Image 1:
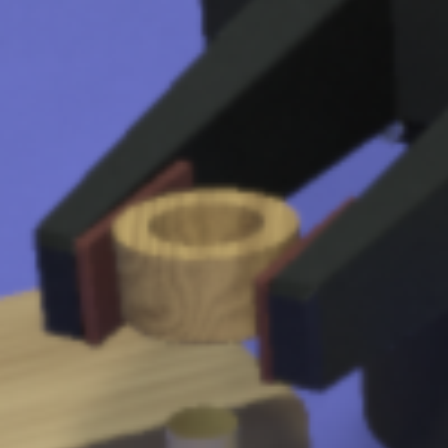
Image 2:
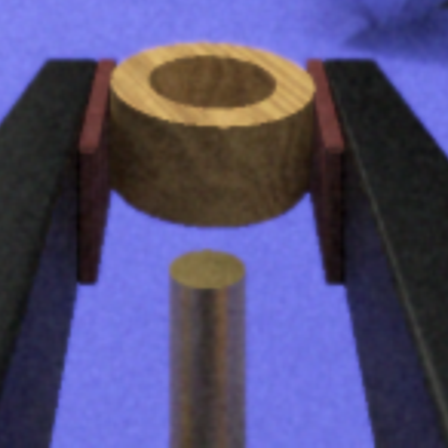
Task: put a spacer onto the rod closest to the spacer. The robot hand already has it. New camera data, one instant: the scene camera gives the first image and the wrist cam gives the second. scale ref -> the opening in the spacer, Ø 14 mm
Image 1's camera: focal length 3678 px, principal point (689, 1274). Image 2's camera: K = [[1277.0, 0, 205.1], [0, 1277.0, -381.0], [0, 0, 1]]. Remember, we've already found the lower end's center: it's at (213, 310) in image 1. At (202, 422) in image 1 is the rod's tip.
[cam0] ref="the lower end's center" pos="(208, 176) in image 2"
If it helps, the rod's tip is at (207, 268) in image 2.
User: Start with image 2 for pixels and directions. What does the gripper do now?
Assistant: Tilt the spacer's upper end 2.3° left and 3.0° away from the camera, pivoting on its lower end. Shift the spacer 5.1 mm away from the camera. Then slide it straight on.
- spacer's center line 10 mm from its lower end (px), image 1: (206, 229)
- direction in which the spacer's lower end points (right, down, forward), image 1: [0.01, 0.80, 0.60]
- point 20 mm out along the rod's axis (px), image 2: (207, 91)
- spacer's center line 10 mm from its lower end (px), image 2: (212, 87)
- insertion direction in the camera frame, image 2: [0.00, 1.00, 0.00]
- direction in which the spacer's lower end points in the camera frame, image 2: [-0.04, 1.00, 0.05]
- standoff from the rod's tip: 12.5 mm
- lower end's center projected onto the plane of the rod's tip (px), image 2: (208, 292)
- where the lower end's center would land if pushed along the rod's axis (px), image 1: (221, 405)
